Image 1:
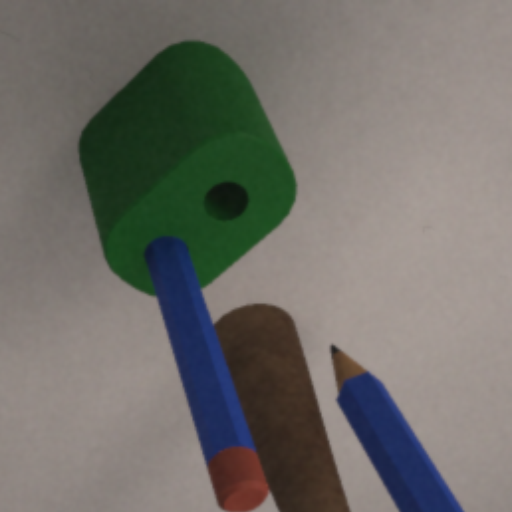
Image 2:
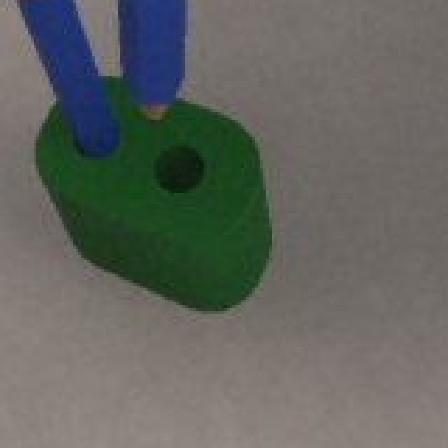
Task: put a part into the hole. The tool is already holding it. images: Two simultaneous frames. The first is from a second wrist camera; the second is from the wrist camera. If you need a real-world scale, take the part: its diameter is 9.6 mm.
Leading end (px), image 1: [332, 346]
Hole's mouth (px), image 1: [226, 201]
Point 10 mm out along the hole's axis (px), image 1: [237, 230]
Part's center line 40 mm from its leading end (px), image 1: [417, 488]
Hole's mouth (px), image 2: [179, 169]
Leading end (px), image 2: [154, 121]
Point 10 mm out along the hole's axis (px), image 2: [173, 147]
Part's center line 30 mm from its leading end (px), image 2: [152, 27]
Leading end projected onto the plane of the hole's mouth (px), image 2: [184, 224]
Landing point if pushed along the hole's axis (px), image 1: [272, 211]

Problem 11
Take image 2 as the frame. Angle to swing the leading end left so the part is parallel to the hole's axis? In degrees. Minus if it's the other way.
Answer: -7

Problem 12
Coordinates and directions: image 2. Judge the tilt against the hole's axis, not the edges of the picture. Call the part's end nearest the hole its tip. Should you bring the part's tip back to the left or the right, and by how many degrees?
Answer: The right, 7°

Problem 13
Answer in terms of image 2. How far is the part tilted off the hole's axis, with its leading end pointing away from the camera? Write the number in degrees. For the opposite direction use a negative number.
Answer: 2

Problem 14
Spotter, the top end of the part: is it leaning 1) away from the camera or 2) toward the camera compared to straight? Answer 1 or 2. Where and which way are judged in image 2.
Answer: 2

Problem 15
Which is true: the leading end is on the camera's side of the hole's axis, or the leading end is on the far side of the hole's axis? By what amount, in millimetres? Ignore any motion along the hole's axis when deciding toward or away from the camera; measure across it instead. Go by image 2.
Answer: Camera's side, 11.0 mm

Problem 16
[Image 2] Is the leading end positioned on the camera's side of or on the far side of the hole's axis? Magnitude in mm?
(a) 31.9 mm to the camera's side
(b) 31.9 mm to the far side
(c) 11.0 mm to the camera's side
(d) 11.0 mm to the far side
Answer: c
